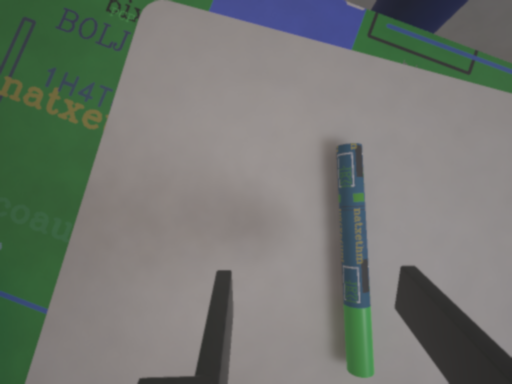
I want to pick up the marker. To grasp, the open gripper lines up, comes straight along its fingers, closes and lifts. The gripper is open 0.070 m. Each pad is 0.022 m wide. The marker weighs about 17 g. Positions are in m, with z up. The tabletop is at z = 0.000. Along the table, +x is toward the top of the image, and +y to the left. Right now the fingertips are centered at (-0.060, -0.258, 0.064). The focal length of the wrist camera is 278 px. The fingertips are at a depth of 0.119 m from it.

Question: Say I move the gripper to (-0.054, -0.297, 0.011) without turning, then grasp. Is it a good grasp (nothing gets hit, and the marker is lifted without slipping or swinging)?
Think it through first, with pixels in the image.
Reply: Open fingertips: (302, 254) and (414, 251)
Their height above the table: 0.011 m
Way in: clear.
The fingers overlap it by 0.009 m from their tips.
Width at the pads: 0.015 m
Once gripped, the pads press on it about 5° from head-on.
Weight: about 17 g
Center of mass: (354, 255)
The pads can hold that.
Answer: Yes
